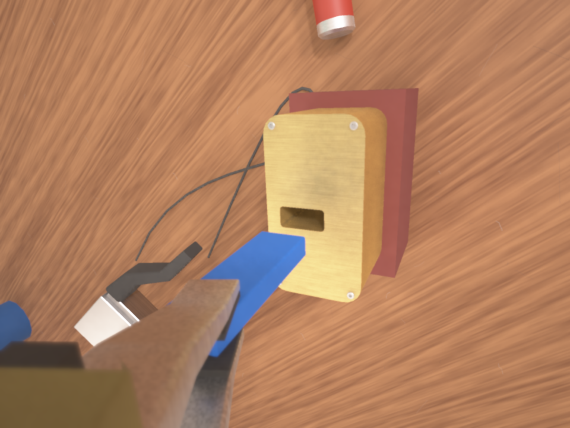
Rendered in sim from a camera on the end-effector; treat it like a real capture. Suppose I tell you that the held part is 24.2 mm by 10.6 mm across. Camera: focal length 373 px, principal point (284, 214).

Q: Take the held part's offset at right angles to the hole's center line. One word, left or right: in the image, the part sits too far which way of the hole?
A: left
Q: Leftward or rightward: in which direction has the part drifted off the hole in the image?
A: Leftward
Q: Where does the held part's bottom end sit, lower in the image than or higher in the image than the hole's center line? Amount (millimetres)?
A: 6 mm lower
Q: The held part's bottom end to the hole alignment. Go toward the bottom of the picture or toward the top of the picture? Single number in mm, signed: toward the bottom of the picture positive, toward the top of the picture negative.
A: -6
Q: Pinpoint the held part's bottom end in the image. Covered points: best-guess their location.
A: (283, 242)
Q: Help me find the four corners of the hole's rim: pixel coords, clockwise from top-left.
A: (279, 206), (324, 210), (324, 232), (280, 226)
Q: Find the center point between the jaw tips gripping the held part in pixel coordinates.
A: (217, 309)
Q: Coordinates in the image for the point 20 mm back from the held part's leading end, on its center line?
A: (266, 259)
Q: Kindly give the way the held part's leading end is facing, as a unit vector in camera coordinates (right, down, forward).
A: [0.40, -0.31, 0.86]
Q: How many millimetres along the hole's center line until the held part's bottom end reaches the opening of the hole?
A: 21 mm
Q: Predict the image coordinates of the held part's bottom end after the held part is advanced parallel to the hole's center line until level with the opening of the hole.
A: (299, 228)
